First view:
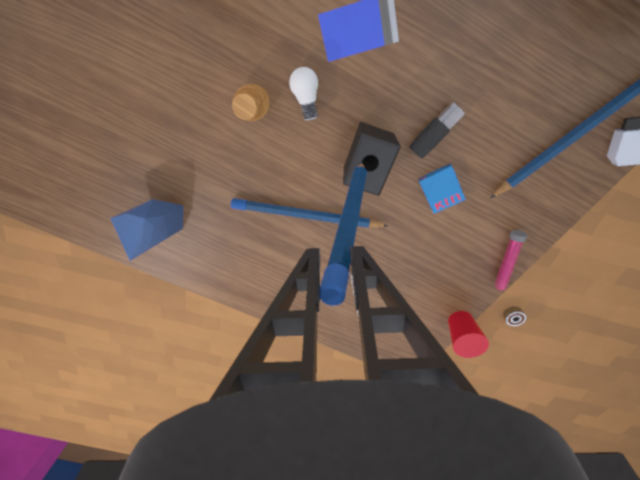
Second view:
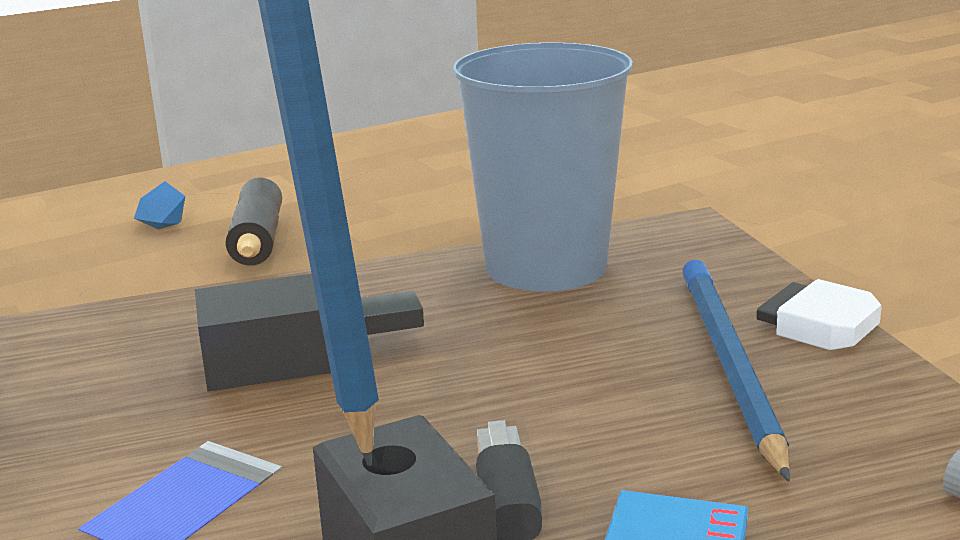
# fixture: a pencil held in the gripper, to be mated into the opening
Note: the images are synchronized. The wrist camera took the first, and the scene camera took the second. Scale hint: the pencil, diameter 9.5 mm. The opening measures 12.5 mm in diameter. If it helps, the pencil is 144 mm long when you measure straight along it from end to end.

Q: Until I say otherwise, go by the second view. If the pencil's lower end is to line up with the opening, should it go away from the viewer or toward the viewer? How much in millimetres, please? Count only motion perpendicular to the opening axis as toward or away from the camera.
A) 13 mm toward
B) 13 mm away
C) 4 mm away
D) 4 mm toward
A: C

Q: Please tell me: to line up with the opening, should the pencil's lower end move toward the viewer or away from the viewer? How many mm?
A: 4 mm away

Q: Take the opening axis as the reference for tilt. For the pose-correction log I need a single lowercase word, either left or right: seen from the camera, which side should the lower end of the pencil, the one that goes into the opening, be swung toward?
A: left

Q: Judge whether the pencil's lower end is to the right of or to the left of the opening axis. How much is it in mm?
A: 5 mm left

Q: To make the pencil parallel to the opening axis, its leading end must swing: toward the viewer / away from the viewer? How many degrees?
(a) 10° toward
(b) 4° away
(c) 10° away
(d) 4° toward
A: d

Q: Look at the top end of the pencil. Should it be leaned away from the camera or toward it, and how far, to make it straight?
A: Away from the camera, 4 degrees
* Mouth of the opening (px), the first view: (370, 163)
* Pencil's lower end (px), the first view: (361, 164)
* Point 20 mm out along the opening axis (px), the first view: (371, 172)
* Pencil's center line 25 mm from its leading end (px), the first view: (359, 176)
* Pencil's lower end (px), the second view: (369, 464)
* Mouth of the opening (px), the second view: (389, 459)
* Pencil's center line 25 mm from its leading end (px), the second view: (352, 373)
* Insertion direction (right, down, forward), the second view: [0.04, 0.92, 0.40]
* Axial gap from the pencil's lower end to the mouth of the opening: 2 mm
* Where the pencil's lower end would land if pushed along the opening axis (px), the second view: (370, 470)
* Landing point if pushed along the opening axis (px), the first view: (361, 163)
